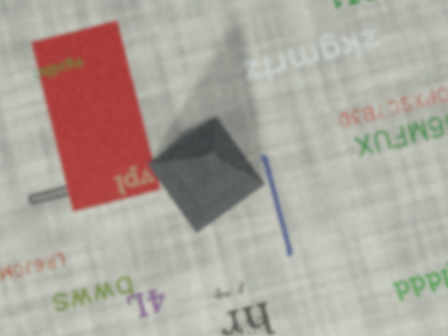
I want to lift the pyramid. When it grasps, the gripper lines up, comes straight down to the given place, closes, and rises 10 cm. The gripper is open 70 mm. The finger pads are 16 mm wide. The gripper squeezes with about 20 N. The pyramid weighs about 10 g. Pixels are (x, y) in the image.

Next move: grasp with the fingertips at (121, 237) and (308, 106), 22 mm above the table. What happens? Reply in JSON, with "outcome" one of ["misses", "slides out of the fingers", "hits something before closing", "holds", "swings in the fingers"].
{"outcome": "holds"}
